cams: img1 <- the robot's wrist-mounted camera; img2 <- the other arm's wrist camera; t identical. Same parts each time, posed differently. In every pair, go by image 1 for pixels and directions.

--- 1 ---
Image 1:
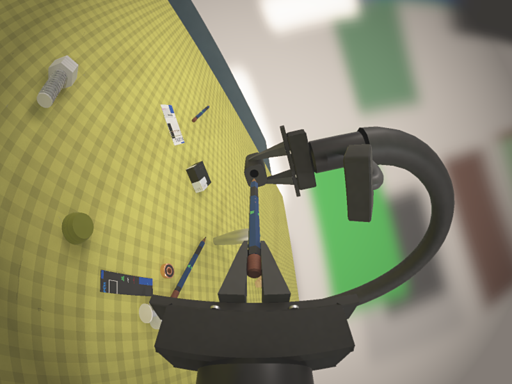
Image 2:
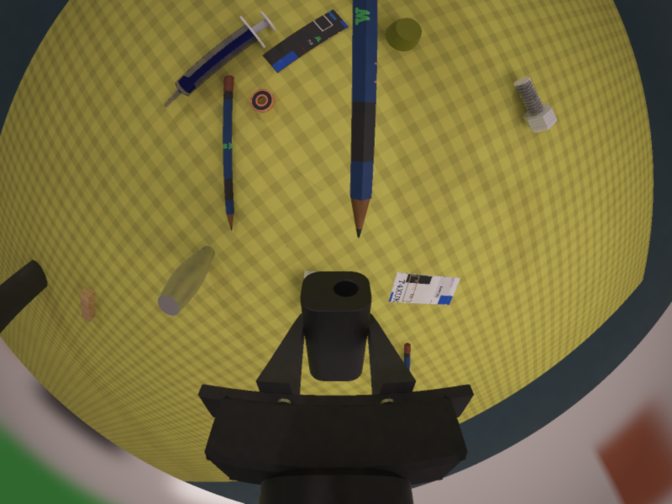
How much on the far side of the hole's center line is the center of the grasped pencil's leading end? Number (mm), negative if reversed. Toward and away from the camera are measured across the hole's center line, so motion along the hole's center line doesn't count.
-4.4
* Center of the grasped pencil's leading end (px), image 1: (253, 178)

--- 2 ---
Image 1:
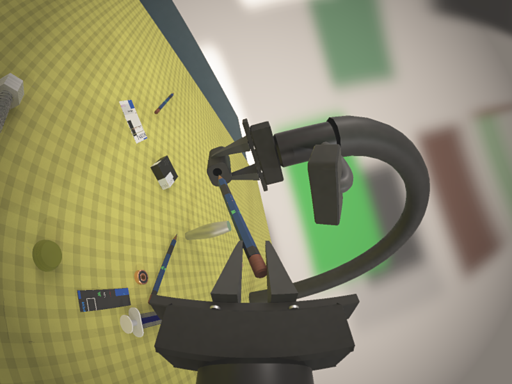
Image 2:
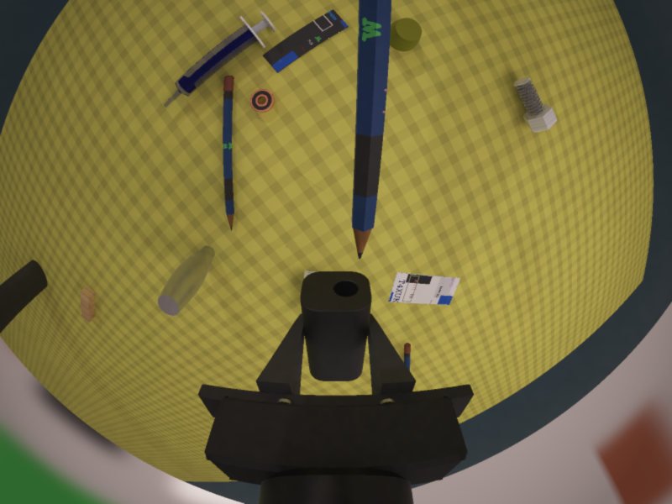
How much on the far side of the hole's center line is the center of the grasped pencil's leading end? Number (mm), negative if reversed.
-6.1
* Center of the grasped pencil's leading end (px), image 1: (218, 175)

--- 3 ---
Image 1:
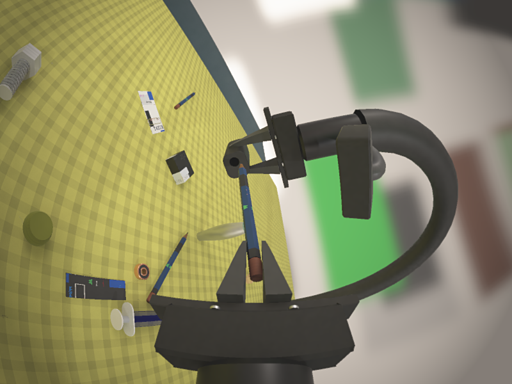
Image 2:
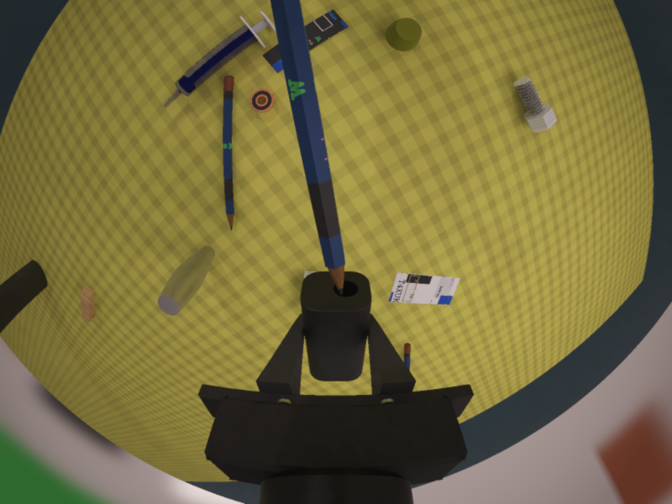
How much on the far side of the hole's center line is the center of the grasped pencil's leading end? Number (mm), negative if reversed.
-1.1
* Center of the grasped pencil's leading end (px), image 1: (241, 162)
